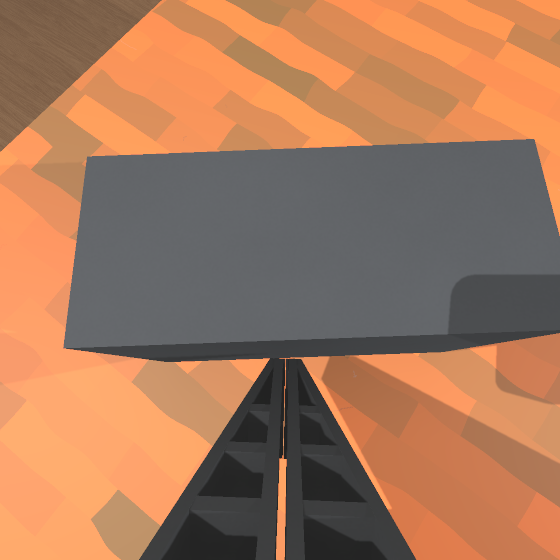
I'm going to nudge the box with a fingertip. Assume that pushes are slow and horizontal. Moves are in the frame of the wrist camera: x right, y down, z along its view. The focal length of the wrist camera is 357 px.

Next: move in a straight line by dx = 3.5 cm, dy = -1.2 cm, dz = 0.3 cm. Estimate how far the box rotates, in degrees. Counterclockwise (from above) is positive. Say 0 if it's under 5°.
8
